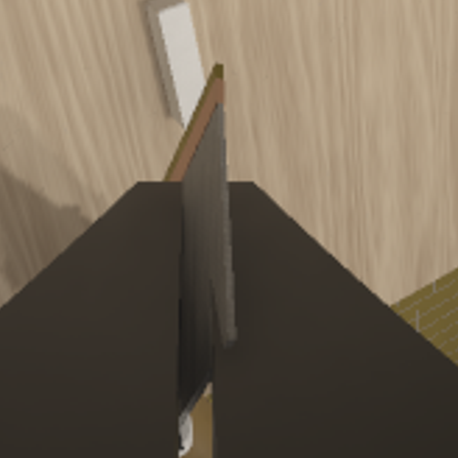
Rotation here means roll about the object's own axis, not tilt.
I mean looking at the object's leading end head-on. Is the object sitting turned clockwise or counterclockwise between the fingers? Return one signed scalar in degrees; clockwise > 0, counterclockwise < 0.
-19.9
